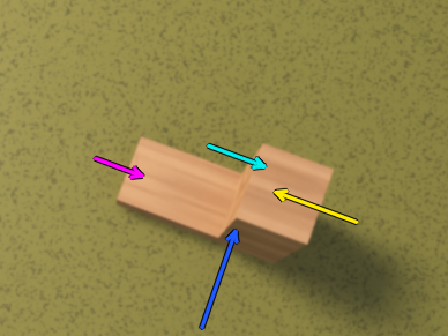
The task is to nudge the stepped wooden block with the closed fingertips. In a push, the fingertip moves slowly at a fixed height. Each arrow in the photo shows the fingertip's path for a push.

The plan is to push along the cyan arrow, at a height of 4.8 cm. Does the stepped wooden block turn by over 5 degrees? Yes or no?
Yes
